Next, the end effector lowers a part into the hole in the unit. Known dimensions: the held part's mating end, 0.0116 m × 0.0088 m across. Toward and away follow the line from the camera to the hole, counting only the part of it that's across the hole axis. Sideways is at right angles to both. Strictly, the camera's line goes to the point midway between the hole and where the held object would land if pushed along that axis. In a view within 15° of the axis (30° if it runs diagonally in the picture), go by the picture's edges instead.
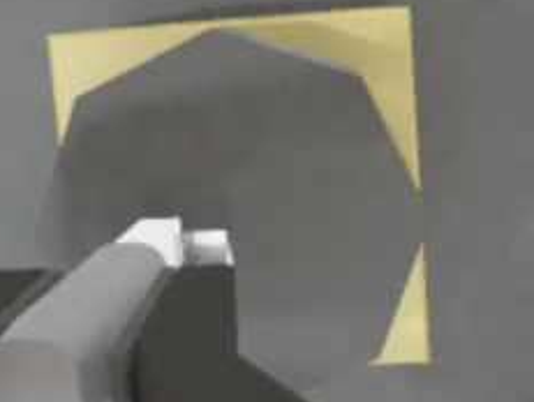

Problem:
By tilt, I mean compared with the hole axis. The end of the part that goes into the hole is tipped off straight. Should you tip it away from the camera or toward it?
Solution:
away

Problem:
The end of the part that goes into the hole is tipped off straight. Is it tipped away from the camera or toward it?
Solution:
toward

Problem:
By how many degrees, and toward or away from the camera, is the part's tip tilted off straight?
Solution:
4 degrees, toward the camera.

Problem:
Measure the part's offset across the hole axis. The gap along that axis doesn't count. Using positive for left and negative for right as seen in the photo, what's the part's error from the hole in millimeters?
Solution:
+7 mm

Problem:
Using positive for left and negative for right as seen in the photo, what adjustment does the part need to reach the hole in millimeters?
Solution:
-7 mm

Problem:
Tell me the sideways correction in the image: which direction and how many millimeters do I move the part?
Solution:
Right, 7 mm

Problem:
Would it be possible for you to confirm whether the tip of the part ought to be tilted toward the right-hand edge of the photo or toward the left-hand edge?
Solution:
It ought to be tilted toward the left-hand edge.
